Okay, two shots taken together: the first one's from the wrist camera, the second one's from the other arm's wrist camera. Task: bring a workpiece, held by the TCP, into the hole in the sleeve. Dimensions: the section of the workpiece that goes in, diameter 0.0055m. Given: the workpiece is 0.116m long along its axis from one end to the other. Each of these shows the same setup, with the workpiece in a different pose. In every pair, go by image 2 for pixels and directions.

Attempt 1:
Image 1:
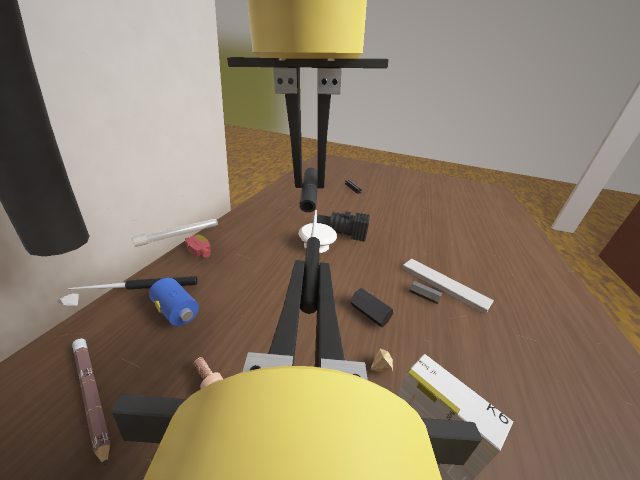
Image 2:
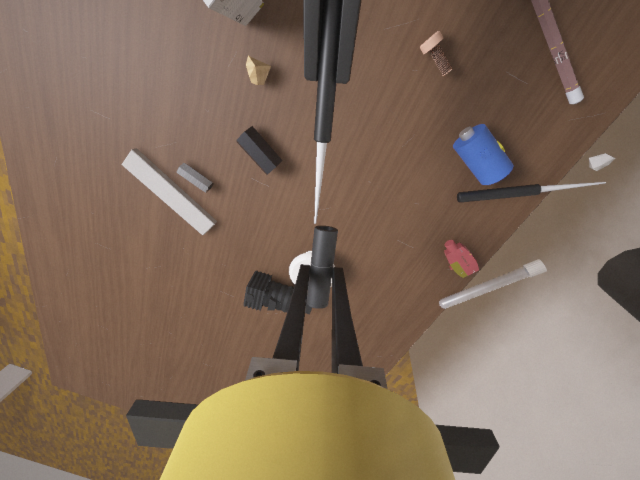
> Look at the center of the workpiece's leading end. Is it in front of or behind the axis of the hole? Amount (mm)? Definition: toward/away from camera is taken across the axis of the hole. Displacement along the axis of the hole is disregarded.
3 mm behind
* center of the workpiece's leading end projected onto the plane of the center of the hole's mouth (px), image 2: [315, 226]

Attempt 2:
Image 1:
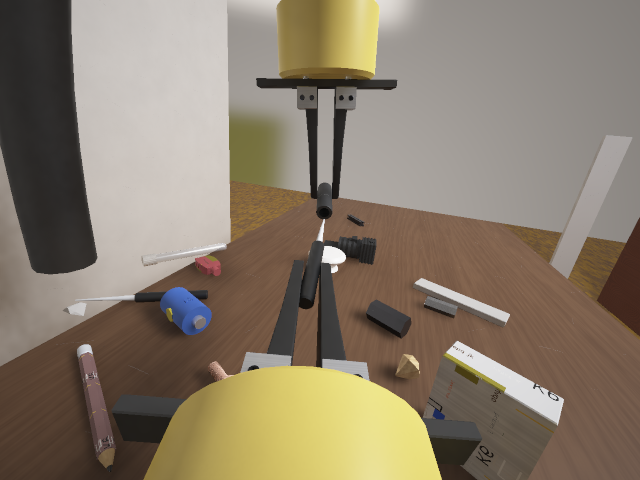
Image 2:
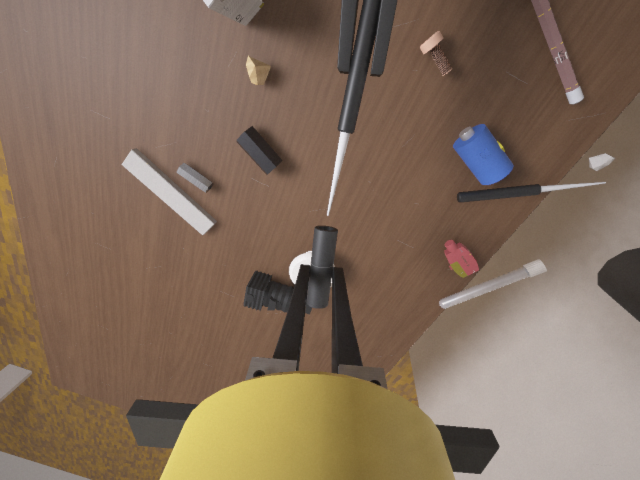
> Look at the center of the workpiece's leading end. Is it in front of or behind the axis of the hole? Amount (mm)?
3 mm behind
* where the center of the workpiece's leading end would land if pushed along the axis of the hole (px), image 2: [326, 227]

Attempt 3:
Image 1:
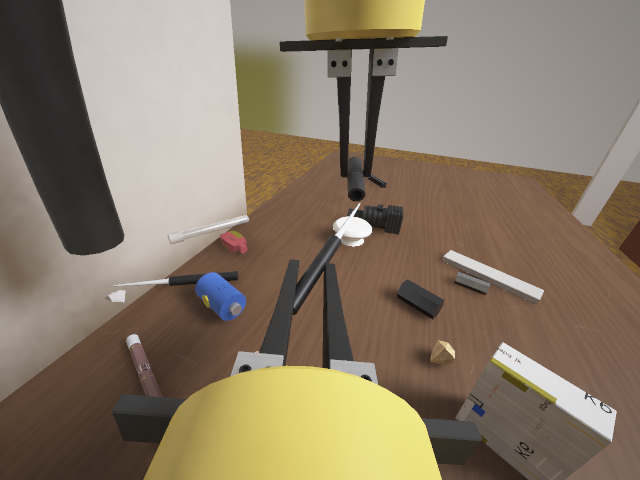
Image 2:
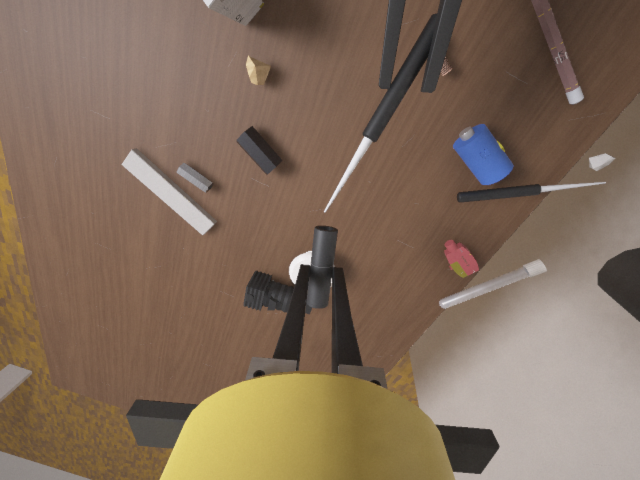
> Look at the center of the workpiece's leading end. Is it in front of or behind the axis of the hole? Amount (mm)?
2 mm behind
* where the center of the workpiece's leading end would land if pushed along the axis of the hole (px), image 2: [322, 227]

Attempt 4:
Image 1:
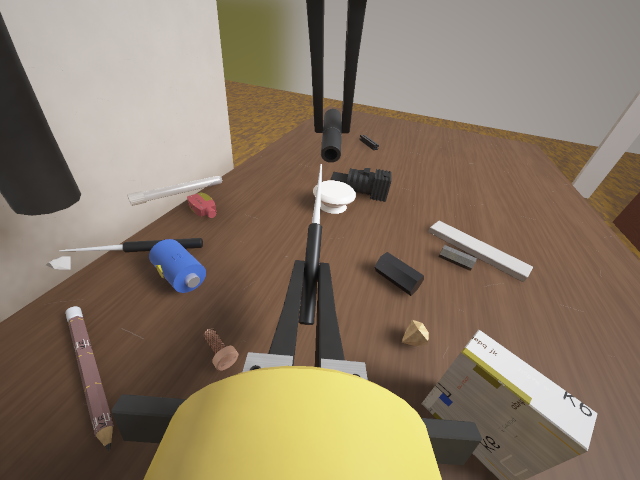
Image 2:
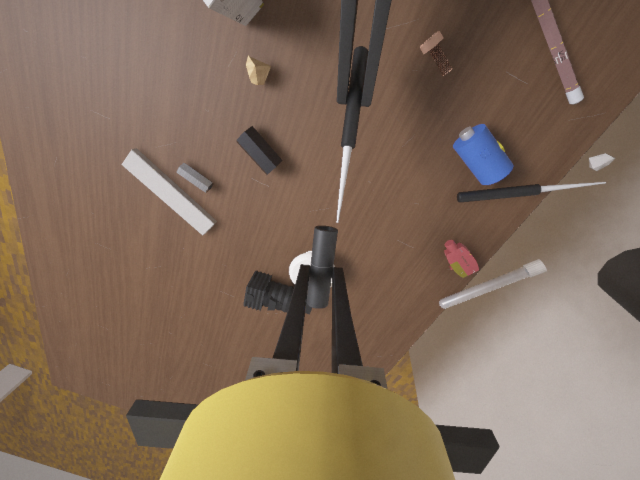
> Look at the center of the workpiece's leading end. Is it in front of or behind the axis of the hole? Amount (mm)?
7 mm behind
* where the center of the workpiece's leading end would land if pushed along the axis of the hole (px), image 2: [336, 227]

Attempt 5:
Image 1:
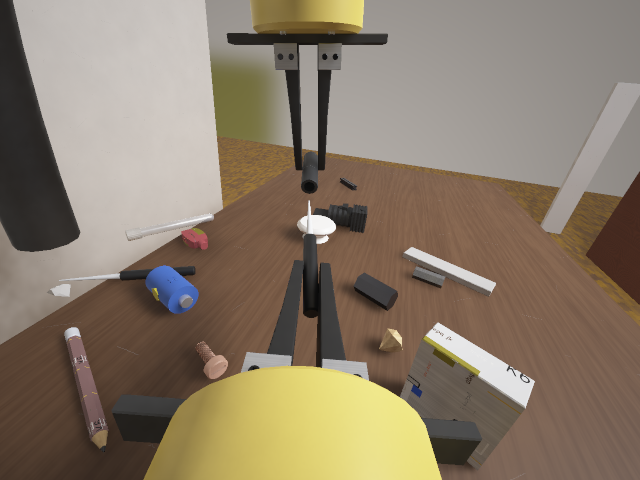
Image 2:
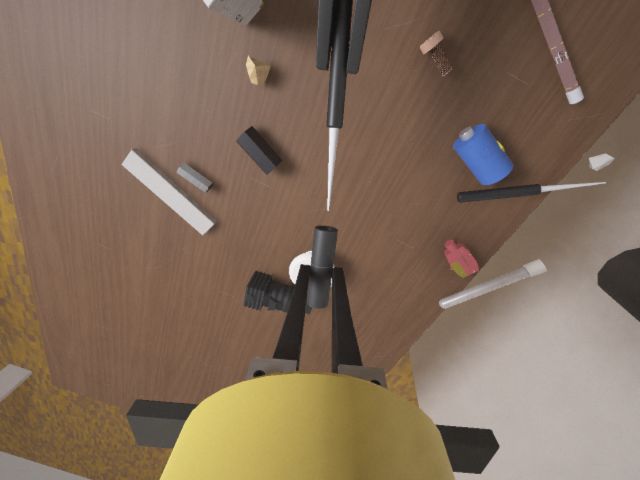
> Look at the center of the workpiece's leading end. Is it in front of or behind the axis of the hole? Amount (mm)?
8 mm behind
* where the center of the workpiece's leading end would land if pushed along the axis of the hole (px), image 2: [326, 225]
